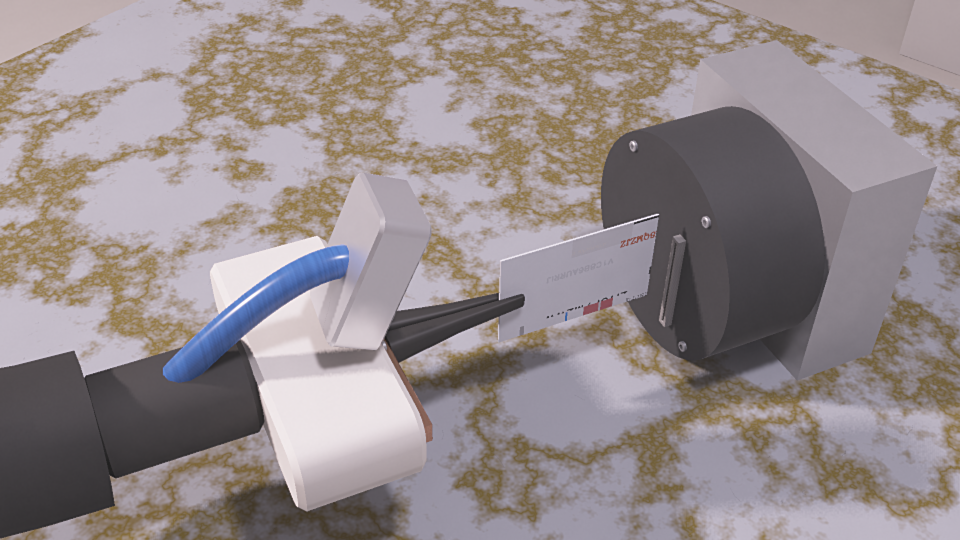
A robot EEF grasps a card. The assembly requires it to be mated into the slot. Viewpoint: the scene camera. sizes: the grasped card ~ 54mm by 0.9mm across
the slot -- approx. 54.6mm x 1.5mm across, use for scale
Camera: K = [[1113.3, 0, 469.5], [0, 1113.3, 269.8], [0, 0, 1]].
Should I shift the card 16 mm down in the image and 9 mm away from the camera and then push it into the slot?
Yes. It's already straight, so go ahead.

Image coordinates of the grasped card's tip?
(652, 255)

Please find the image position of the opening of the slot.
(668, 283)

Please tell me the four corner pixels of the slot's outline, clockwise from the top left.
(674, 243), (675, 245), (663, 320), (661, 319)

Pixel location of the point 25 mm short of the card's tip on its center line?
(609, 268)

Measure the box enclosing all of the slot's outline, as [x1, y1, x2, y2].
[661, 243, 675, 320]

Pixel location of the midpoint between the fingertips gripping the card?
(522, 297)

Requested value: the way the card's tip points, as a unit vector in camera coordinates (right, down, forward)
[0.91, -0.27, 0.31]

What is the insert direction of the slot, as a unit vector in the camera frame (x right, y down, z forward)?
[0.91, -0.27, 0.31]

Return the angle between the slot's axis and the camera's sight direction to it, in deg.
63

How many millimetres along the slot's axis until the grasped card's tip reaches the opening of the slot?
8 mm

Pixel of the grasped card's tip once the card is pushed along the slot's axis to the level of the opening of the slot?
(666, 251)
